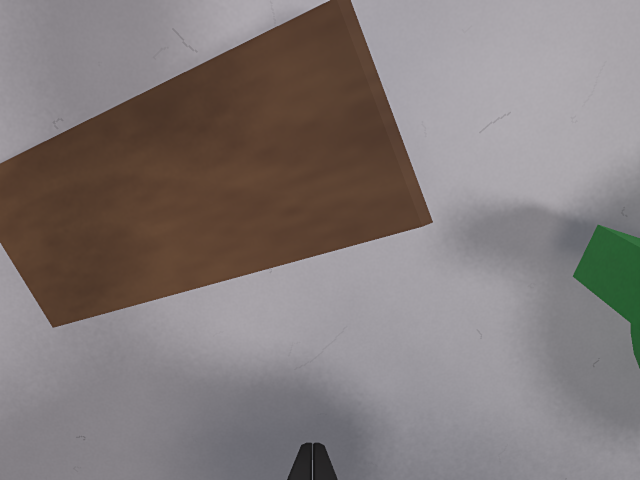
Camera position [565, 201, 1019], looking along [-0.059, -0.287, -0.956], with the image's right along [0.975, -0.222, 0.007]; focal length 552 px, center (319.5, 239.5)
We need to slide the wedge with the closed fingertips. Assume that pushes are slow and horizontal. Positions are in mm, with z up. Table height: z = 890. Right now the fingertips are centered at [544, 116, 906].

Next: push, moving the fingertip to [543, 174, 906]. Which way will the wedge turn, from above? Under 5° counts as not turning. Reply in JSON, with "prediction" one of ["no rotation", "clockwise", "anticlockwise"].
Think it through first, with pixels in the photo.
The push goes from [312, 448] to [245, 222].
In the photo, it goes mostly up.
The center of mass is at [230, 168]. Projected to the push's height, it's at [227, 171].
The push's line passes through the center of mass.
Pushing up, through the center of mass, slides it with almost no turn.
Answer: {"prediction": "no rotation"}

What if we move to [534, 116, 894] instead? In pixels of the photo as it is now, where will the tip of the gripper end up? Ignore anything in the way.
[275, 426]
